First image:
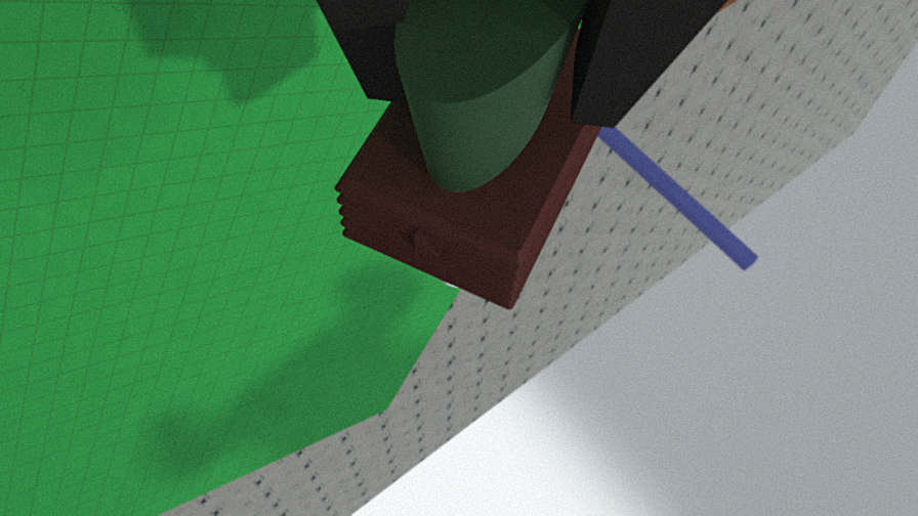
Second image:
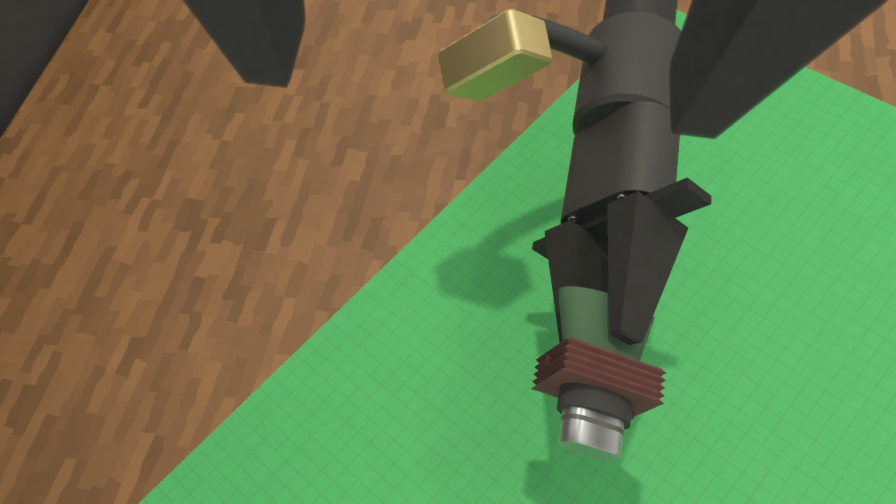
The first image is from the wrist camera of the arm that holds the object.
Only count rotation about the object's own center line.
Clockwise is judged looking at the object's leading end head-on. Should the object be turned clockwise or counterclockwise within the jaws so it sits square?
clockwise
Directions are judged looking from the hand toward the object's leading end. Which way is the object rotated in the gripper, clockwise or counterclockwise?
clockwise
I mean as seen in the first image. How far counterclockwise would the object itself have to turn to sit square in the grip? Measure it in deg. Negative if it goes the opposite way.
19
